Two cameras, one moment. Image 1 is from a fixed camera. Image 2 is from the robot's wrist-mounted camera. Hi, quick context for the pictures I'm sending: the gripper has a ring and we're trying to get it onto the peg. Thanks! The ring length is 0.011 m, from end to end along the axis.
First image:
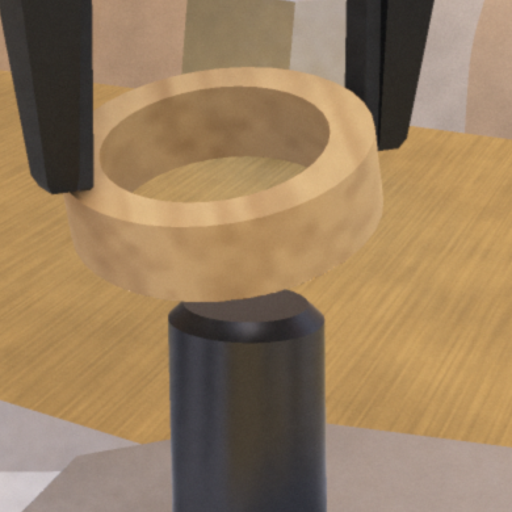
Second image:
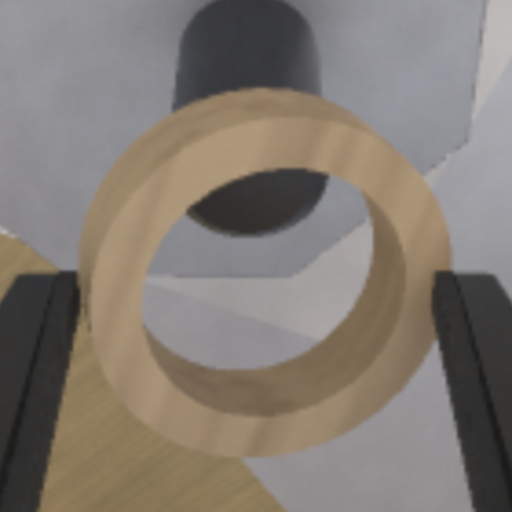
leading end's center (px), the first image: (224, 214)
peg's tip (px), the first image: (245, 302)
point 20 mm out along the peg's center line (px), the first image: (242, 150)
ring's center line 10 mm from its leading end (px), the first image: (213, 147)
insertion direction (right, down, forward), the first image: [0.05, 0.99, 0.16]
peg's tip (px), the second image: (247, 179)
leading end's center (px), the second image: (252, 258)
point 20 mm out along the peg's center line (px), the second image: (246, 278)
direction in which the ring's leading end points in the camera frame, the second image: [-0.24, -0.42, 0.88]
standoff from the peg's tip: 11 mm
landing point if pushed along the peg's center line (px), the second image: (252, 206)
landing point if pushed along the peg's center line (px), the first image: (226, 295)
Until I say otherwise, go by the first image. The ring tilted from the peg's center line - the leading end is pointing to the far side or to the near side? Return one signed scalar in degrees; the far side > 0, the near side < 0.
16.8
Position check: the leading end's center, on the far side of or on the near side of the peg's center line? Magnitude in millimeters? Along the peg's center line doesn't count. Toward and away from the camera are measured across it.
3 mm to the far side
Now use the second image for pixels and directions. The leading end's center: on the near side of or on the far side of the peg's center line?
far side
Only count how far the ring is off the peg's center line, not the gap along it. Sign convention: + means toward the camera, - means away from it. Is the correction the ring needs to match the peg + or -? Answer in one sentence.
The correction is +.
